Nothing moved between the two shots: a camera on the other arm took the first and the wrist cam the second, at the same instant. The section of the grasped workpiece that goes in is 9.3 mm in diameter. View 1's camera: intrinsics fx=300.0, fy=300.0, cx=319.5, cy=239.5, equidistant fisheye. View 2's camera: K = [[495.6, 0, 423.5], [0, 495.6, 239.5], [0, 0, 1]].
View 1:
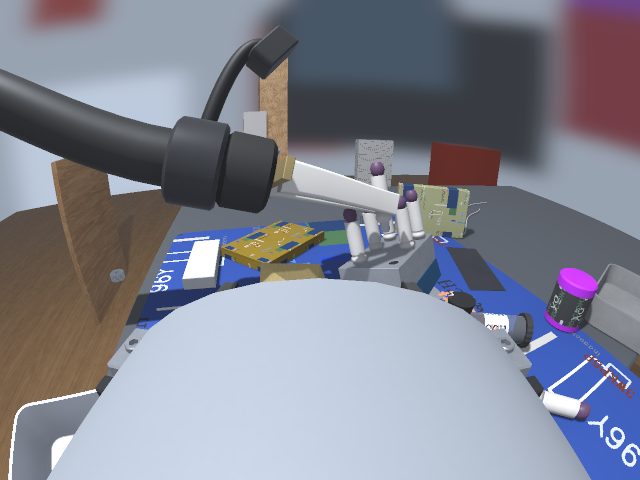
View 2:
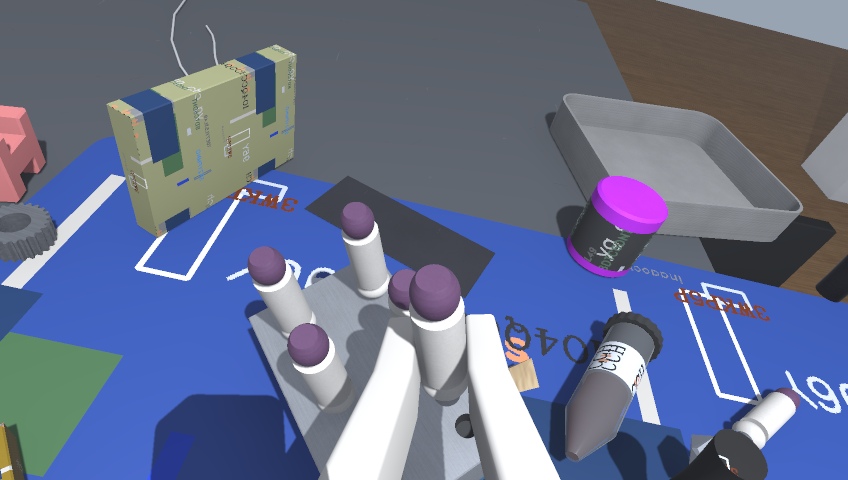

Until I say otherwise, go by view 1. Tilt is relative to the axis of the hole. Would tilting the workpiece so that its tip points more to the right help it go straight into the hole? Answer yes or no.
yes
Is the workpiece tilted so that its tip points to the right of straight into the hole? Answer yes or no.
no
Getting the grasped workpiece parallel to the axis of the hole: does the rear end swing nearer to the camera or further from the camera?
nearer
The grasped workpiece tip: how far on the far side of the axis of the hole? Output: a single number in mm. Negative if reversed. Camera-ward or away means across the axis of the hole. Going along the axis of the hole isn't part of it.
6.9
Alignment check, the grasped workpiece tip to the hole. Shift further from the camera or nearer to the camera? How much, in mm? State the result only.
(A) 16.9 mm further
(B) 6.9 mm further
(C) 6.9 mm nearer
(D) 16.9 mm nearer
C
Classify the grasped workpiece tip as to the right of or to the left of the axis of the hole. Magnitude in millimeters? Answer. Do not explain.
left, 2.6 mm
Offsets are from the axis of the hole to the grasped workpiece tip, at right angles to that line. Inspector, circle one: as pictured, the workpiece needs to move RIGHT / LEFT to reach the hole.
Right
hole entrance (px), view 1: (393, 262)
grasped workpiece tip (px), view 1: (385, 232)
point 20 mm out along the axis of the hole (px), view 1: (390, 242)
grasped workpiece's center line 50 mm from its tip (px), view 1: (378, 179)
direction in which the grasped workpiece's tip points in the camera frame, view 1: [0.15, 0.98, 0.15]
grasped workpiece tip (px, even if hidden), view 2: (447, 396)
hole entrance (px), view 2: (467, 425)
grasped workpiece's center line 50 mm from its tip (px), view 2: (437, 314)
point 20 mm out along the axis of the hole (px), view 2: (467, 408)
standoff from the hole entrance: 29.5 mm
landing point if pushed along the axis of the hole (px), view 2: (448, 422)
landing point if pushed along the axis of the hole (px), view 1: (390, 260)
